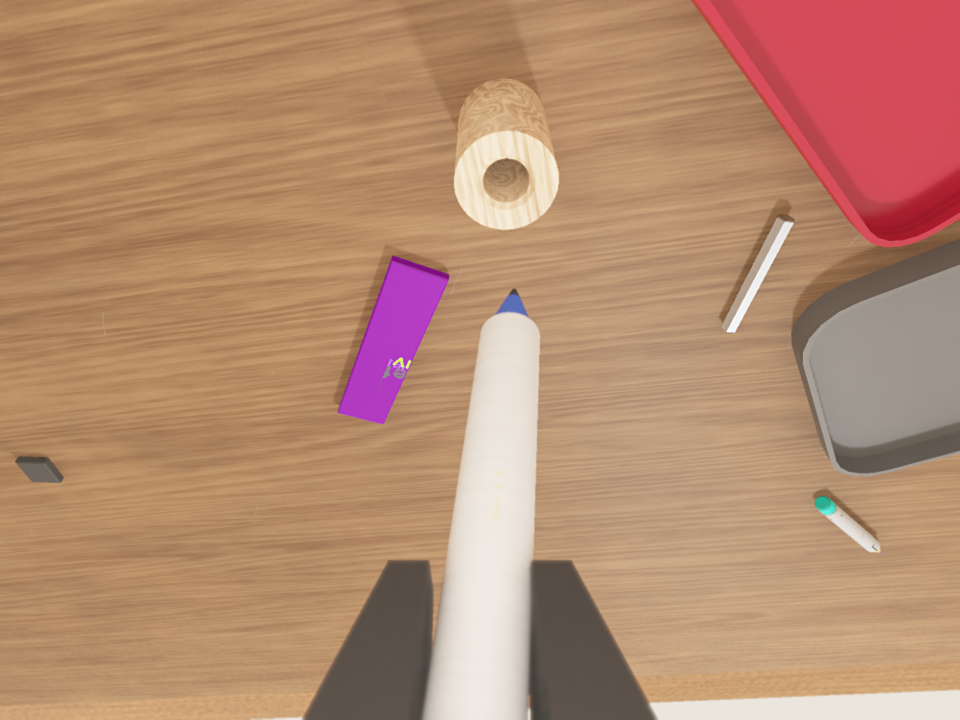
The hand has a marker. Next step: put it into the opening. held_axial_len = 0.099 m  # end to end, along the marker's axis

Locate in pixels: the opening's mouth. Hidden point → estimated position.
[506, 183]
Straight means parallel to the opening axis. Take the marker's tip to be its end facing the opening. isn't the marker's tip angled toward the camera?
no
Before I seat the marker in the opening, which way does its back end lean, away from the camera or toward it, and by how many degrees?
Toward the camera, by 2 degrees.
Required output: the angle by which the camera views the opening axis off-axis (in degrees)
27°
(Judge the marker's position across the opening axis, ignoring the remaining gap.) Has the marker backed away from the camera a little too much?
Yes
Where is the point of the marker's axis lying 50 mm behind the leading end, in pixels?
[498, 465]
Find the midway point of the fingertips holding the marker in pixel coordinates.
[480, 575]
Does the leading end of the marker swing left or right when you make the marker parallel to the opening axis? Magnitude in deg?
left, 6°
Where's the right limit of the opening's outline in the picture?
[530, 181]
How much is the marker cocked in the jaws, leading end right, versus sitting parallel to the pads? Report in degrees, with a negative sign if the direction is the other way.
6
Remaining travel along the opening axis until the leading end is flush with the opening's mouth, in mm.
37 mm
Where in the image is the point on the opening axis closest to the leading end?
[512, 261]
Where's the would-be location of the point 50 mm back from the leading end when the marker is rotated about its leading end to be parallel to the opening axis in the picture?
[527, 471]
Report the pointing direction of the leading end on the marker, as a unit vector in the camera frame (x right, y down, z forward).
[0.10, -0.67, 0.73]
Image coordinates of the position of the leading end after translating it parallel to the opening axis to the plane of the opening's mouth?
[508, 210]
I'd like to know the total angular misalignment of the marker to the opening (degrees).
6°
